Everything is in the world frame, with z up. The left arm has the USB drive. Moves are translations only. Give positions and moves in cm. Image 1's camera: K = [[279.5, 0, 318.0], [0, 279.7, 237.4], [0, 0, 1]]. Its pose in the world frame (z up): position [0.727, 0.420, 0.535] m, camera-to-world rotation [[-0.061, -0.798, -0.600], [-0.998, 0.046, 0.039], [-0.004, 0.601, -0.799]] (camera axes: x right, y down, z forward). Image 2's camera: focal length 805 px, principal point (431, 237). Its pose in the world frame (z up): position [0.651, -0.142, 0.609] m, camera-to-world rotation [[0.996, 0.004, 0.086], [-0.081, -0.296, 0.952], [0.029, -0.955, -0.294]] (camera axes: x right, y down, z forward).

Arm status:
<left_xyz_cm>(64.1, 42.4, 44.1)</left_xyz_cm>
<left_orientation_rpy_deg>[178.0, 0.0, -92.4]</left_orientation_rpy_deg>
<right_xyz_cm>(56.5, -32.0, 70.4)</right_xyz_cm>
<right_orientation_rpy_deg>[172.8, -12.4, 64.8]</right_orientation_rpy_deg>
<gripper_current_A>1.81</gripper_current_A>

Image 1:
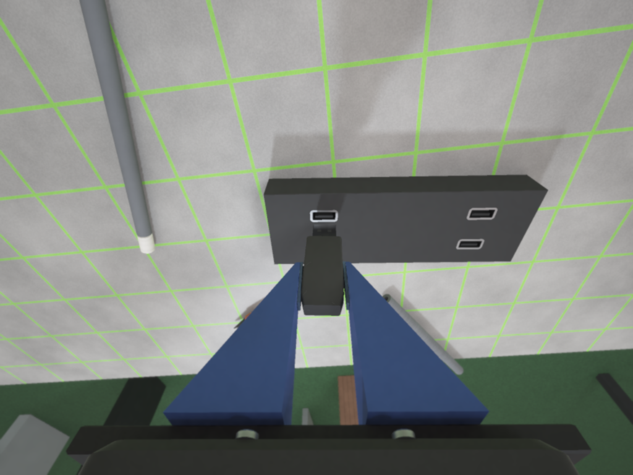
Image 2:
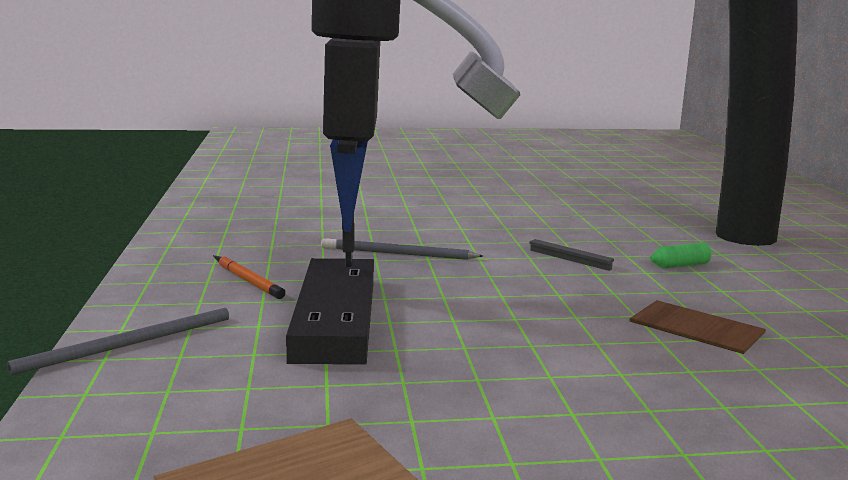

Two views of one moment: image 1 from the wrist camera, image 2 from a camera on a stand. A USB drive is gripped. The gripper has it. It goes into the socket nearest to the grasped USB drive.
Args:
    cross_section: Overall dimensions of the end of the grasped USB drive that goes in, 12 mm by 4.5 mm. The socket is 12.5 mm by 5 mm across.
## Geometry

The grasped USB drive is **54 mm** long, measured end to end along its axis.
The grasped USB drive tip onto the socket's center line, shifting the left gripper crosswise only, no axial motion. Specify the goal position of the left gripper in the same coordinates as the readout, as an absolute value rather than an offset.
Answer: (64.5, 42.4, 44.1)

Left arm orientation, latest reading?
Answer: [178.0, 0.0, -92.4]
